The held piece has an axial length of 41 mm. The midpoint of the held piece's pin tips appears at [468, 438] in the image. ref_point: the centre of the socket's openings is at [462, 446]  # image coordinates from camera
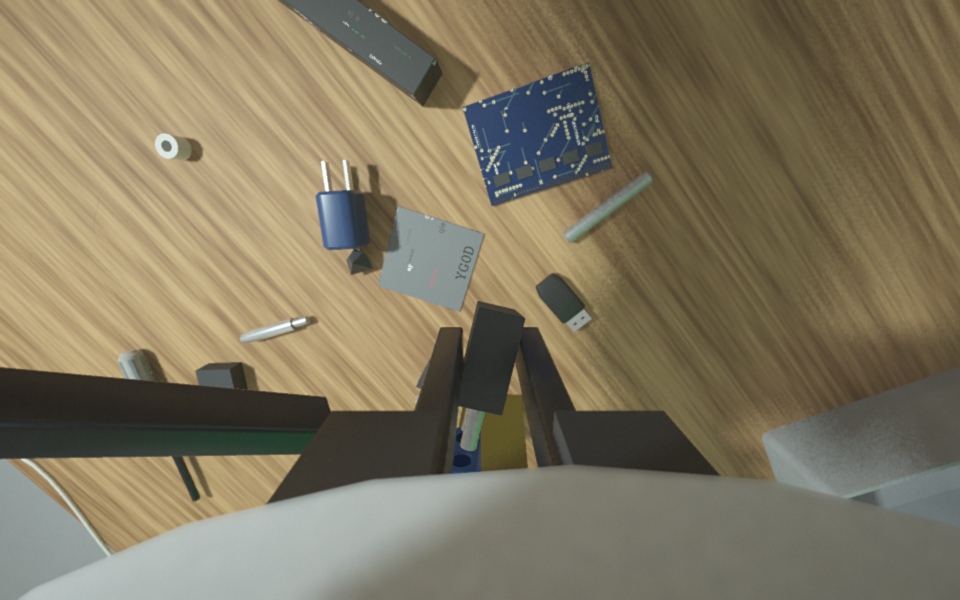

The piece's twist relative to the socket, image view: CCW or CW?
CCW
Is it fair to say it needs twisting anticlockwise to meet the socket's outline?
No
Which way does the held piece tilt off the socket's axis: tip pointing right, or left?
Left
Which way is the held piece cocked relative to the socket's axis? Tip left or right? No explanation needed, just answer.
Left
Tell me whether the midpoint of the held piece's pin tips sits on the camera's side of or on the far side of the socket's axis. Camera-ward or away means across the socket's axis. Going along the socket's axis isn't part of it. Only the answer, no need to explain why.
Camera's side
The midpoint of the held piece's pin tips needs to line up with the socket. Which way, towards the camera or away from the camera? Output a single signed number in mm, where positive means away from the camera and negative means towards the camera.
+5
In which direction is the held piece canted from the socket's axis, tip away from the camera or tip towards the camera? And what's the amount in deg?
Towards, 10 degrees
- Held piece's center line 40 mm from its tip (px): [498, 311]
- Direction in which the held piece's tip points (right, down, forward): [-0.23, 0.97, 0.06]
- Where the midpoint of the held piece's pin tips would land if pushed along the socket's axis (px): [468, 457]
